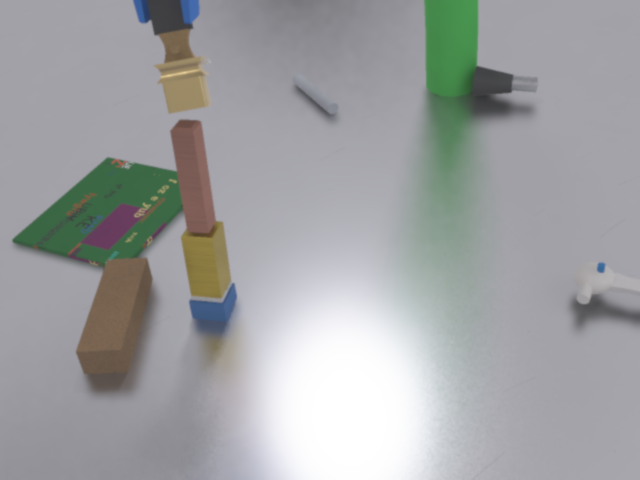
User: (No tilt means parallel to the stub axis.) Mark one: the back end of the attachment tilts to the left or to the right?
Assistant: left
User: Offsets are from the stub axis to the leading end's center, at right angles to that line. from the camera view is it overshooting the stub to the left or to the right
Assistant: to the right
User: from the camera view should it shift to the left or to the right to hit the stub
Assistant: to the left
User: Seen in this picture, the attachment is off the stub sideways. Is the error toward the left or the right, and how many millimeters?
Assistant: Toward the right, 3.9 mm
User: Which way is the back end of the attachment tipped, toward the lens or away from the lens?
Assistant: Away from the lens
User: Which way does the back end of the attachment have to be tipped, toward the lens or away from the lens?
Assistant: Toward the lens
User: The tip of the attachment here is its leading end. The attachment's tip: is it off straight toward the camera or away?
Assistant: Toward, by 21°.
